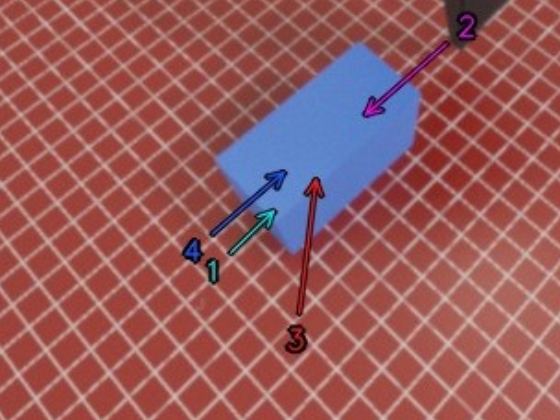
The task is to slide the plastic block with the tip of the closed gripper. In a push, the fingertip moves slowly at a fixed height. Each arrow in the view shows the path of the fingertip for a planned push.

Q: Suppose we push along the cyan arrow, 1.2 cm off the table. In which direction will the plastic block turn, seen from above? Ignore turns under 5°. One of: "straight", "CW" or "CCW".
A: straight
